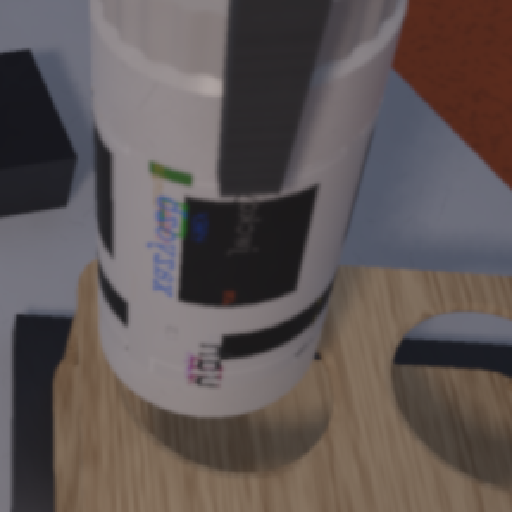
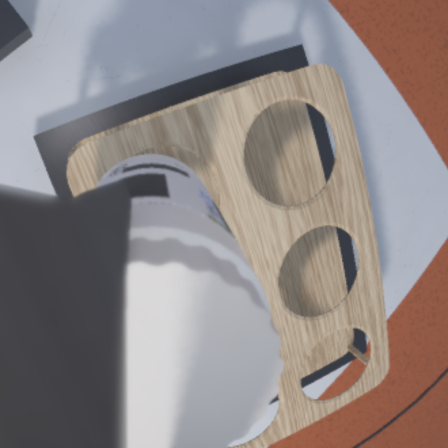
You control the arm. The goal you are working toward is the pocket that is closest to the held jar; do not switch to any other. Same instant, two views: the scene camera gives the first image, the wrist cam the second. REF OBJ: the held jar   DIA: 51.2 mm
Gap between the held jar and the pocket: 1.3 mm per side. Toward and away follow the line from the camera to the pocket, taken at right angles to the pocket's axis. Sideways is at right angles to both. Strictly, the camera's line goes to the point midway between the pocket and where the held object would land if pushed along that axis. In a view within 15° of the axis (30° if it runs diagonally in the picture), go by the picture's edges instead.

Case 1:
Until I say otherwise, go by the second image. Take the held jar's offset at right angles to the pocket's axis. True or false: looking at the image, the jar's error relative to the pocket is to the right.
False

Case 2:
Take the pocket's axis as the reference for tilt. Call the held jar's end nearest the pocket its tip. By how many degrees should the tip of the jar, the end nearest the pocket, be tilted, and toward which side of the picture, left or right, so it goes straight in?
10° to the left

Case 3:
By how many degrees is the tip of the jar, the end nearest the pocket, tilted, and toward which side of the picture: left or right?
10° to the right

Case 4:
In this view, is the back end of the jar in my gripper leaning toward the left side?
Yes

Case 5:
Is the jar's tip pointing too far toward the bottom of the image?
No

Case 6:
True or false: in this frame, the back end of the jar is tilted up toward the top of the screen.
False

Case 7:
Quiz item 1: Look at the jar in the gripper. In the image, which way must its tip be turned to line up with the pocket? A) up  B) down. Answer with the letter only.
B
